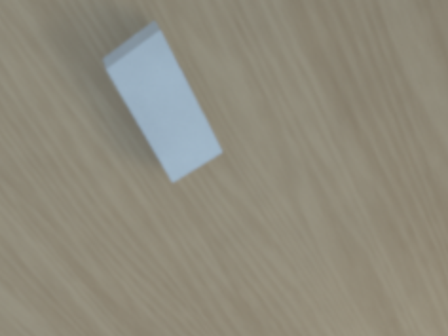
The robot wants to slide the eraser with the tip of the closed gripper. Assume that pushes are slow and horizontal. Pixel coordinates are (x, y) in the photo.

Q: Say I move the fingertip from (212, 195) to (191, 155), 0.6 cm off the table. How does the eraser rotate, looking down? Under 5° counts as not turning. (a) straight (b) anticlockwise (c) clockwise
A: a
